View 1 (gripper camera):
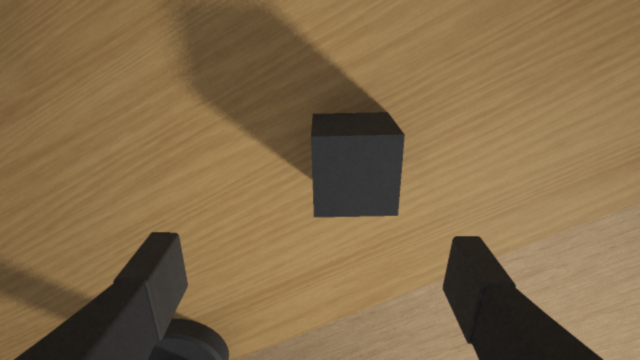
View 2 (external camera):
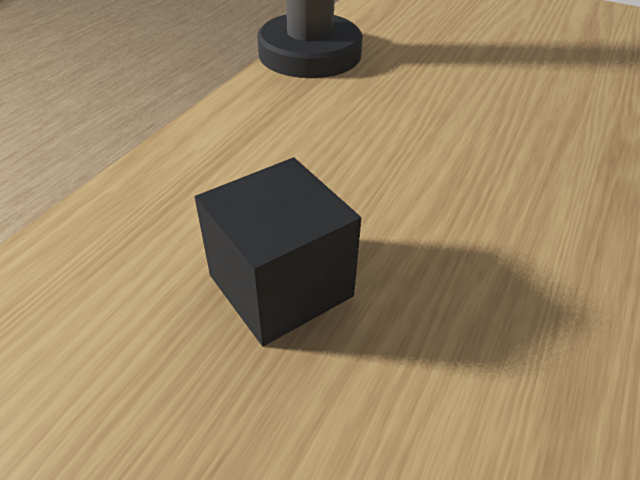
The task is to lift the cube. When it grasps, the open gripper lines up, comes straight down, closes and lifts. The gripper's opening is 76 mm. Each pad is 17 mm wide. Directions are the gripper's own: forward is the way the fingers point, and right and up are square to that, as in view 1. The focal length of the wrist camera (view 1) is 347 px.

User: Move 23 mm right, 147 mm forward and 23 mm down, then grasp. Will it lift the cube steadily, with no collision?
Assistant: Yes.
